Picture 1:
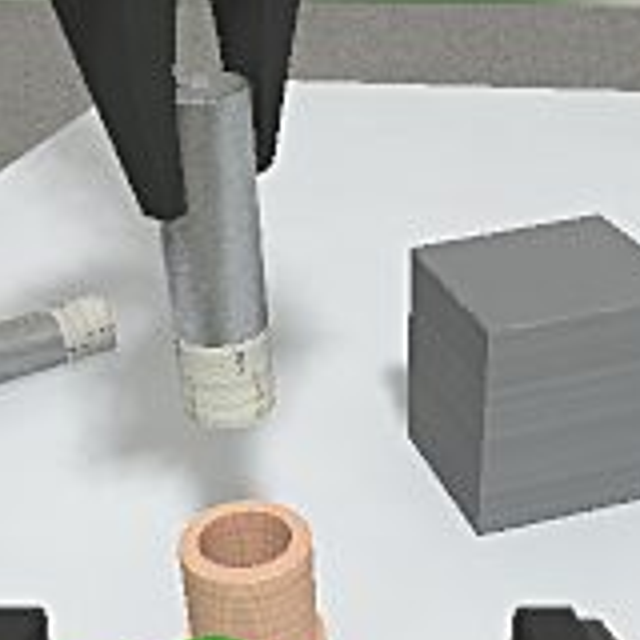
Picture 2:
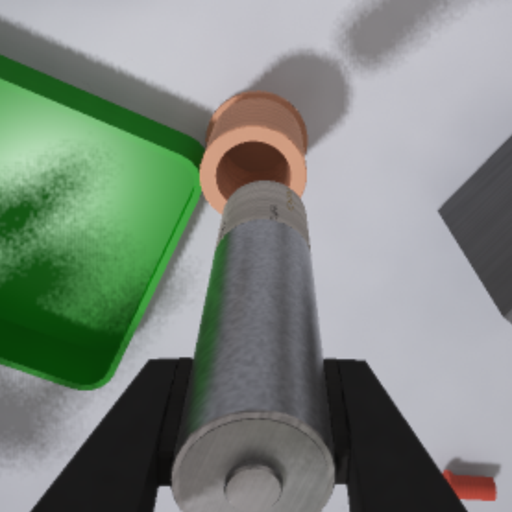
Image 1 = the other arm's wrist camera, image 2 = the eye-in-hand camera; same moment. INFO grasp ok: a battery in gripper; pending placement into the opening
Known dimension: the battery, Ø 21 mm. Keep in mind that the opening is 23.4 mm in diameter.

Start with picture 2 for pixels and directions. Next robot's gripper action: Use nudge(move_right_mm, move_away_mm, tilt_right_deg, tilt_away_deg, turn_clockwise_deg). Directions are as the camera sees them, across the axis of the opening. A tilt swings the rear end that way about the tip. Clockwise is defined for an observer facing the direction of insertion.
nudge(-3.8, 3.6, 0, 0, 0)
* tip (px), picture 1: (229, 405)
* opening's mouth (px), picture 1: (244, 538)
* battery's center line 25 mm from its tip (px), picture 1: (218, 304)
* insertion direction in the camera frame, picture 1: [0.07, 0.77, 0.64]
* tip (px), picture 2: (264, 218)
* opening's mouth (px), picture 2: (253, 176)
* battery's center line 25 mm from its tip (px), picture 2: (262, 276)
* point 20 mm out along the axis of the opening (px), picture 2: (250, 205)
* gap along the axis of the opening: 34.3 mm
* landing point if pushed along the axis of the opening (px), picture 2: (266, 166)
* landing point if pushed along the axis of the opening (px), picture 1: (243, 526)
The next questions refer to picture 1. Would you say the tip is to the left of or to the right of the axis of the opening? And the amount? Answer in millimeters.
0.0 mm
